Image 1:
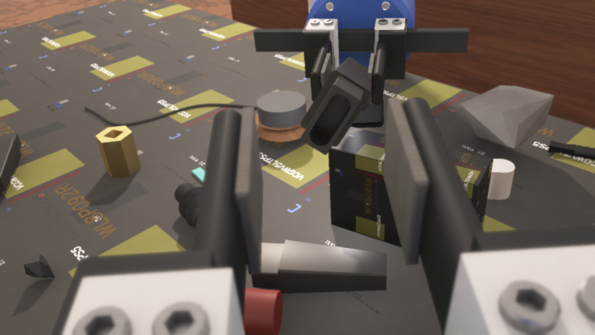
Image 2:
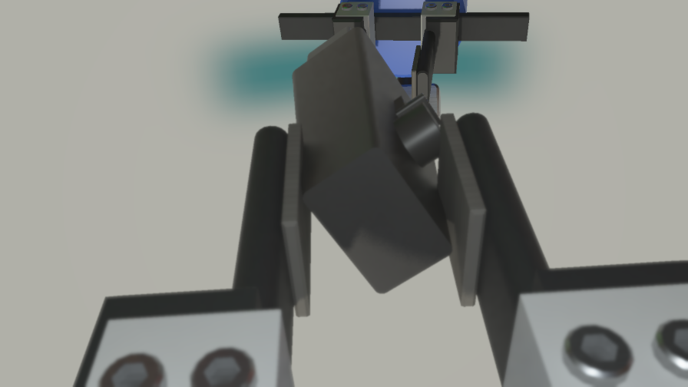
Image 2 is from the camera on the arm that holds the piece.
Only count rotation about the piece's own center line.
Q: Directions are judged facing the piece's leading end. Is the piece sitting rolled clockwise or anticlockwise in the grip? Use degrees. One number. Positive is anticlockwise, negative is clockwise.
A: -31.6
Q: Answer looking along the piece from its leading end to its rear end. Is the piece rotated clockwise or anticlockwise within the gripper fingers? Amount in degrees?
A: 31.6° clockwise
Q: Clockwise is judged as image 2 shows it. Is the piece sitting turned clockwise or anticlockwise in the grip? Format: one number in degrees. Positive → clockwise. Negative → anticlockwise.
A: -31.6
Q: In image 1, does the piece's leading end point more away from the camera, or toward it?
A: Toward
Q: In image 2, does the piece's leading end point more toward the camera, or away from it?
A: Away
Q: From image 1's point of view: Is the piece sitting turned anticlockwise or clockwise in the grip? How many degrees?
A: 31.6° clockwise
